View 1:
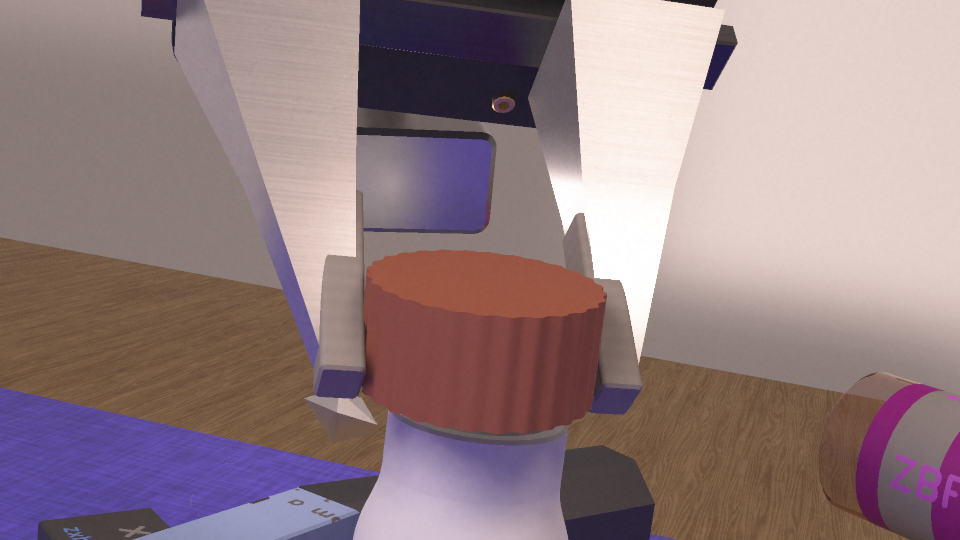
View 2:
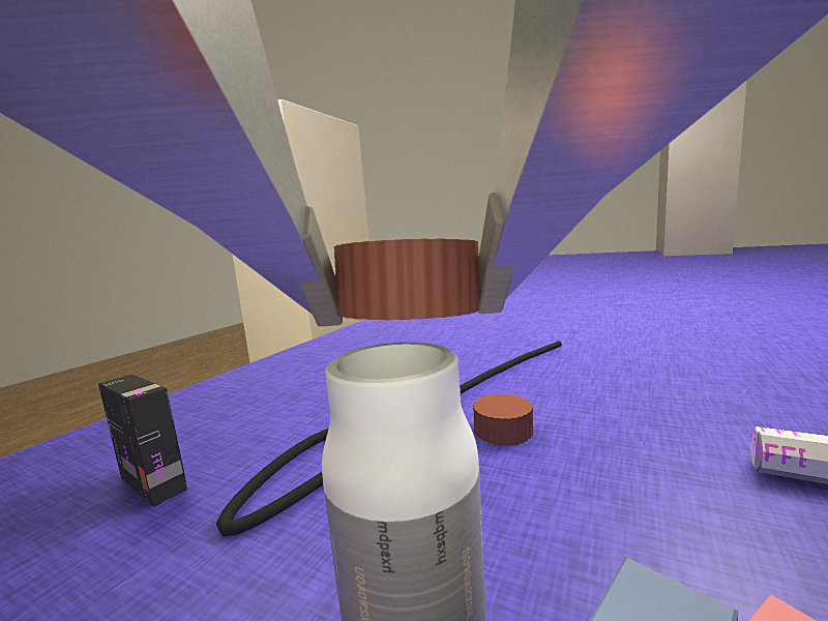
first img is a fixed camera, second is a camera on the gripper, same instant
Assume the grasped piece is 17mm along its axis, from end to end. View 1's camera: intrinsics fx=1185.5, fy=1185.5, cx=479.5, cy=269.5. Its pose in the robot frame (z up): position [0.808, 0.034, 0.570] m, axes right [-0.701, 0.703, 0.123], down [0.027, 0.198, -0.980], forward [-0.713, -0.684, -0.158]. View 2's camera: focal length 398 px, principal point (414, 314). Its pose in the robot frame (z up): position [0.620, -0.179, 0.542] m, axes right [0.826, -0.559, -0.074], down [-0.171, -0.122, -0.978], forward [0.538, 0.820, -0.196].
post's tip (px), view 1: (479, 412)
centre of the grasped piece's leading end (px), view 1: (475, 386)
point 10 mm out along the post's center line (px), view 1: (486, 355)
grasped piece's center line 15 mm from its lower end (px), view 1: (485, 295)
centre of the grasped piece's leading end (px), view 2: (408, 311)
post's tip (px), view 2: (391, 359)
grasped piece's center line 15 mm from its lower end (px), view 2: (406, 254)
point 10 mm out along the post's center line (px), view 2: (388, 317)
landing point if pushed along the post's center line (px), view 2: (411, 341)
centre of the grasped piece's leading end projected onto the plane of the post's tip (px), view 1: (469, 437)

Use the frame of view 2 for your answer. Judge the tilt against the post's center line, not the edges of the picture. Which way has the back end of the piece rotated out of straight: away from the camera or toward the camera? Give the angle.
Away from the camera, 5°

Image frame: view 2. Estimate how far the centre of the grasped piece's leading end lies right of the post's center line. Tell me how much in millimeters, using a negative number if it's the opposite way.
5.2

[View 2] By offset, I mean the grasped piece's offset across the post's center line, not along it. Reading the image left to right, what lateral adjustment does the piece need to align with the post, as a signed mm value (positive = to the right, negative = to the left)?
-5.2 mm

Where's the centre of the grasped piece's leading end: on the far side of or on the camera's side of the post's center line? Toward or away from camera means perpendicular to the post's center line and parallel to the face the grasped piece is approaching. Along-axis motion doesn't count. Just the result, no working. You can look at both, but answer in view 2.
far side

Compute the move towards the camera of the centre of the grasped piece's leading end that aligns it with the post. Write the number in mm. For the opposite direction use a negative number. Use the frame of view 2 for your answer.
14.2

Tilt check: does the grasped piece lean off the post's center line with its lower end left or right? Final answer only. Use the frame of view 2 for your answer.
left

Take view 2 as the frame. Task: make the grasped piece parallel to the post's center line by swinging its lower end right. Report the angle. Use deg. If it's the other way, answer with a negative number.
3

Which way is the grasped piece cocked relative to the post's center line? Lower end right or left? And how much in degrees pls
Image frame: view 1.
right, 1°

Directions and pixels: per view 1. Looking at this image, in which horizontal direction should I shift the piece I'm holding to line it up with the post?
To the right.

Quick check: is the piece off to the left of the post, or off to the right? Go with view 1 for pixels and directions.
It's off to the left.

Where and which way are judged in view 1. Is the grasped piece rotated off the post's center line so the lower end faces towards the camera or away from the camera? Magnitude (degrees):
away, 6°

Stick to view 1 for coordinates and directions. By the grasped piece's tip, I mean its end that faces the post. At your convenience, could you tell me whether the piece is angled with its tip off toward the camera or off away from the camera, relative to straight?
Away
